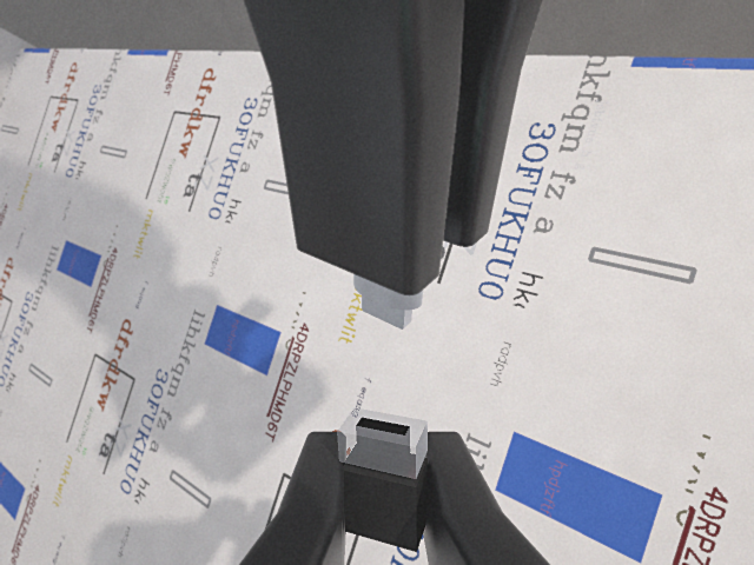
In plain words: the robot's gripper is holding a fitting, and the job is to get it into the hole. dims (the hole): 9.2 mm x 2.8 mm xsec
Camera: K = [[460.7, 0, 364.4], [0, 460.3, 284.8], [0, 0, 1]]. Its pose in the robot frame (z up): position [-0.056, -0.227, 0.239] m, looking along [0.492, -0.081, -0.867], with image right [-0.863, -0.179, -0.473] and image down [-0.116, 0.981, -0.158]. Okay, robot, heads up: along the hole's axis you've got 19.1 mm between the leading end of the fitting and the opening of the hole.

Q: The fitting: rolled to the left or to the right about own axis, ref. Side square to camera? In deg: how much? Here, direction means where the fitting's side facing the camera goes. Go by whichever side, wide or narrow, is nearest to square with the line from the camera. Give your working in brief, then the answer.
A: Across its tip, its midline runs from [366, 308] to [406, 326]
Square to the camera, that would run from [361, 315] to [410, 318]
So it's rolled about 33° to the left
So: 33° left

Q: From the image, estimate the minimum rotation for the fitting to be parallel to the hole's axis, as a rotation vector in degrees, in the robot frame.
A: [13, 5, 10]

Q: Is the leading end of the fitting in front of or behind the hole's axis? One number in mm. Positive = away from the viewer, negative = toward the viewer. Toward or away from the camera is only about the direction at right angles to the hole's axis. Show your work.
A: Tip at [385, 316], hole at [382, 426]
Gap along the axis ≈ 19.1 mm
Pushed straight in, it lands at [389, 412]
Its miss has a component of 13.8 px away from the viewer
Scale that way ≈ 3.17 px/mm
Offset = 13.8 / 3.17 = 4.4 mm
So: 4.4

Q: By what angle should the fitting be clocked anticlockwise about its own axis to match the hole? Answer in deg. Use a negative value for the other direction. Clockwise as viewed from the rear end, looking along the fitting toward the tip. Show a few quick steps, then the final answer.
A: Across its tip, its midline runs from [366, 308] to [406, 326]
Matched to the hole, that would run from [363, 311] to [409, 322]
So it's rolled about 16° clockwise
So: 16

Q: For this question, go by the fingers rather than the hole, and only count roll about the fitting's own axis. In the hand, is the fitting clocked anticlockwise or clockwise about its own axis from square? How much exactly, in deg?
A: 0°

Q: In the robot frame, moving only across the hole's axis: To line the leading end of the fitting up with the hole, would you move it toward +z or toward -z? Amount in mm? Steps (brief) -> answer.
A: Move to the right ≈ -1.2 mm, along [-0.88, -0.21, -0.44]
Move away from the viewer ≈ -4.4 mm, along [0.48, -0.38, -0.79]
z: -1.2 × -0.44 + -4.4 × -0.79 = 4.0 mm
So: 4.0 mm +z

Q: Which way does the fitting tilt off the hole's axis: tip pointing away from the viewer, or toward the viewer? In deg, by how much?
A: 17° away

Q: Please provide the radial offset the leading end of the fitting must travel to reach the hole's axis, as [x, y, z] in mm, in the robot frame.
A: [-1.0, 1.9, 4.0]

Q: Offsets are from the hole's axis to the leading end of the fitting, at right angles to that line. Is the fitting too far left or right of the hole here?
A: right

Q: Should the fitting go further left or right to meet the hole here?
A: left
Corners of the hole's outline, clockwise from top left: [361, 417], [409, 426], [405, 435], [355, 425]
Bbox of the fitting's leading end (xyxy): [362, 304, 409, 329]
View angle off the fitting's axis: 51°
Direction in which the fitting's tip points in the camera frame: [-0.01, 0.82, 0.57]
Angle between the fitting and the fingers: 0°
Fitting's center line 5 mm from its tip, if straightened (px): [385, 289]
